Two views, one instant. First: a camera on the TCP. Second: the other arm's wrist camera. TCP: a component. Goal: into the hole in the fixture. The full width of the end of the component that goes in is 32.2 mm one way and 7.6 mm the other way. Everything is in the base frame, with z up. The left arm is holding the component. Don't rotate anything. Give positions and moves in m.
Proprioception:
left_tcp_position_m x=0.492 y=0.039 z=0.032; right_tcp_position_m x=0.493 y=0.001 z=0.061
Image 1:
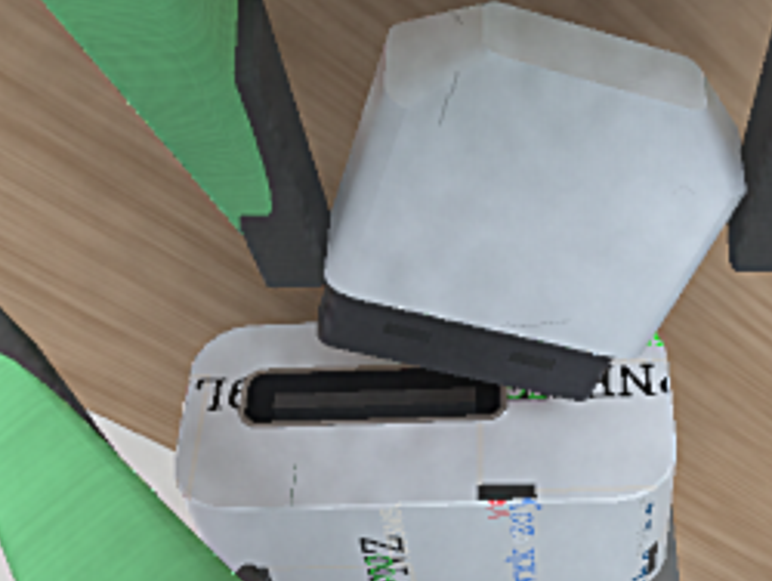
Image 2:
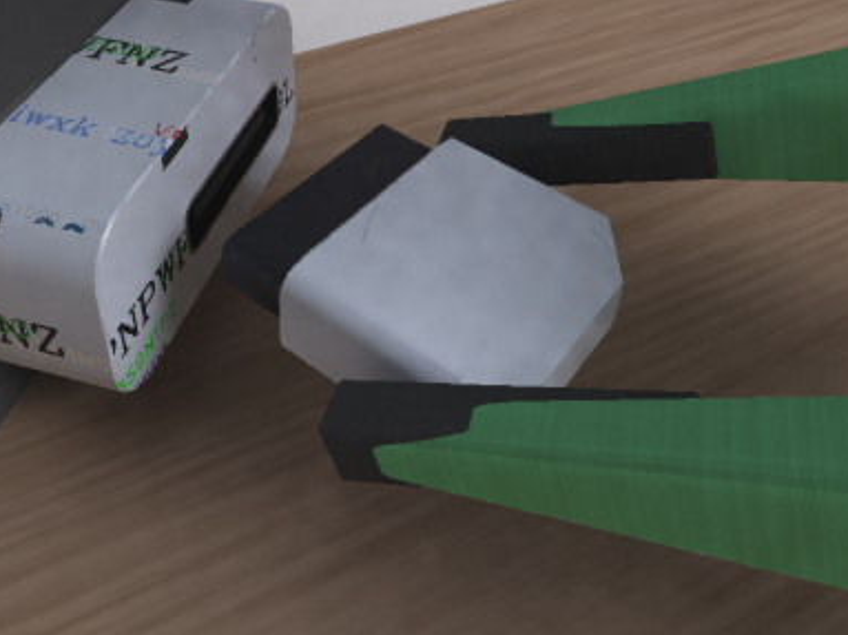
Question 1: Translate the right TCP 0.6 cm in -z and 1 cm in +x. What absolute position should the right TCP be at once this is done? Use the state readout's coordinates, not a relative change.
x=0.503 y=0.001 z=0.055
